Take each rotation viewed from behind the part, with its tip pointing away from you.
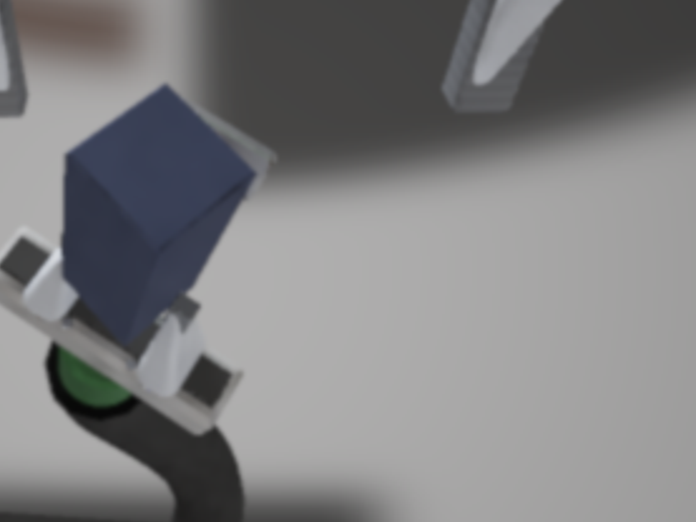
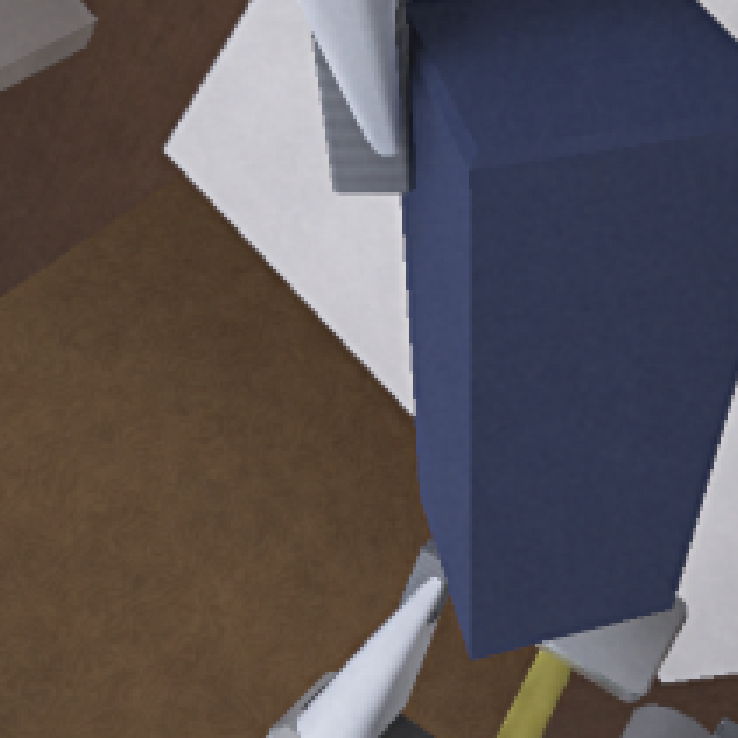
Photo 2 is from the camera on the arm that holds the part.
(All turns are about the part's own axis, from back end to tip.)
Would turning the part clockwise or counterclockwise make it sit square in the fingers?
Clockwise
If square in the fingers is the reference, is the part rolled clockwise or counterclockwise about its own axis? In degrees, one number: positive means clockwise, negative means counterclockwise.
-14.8
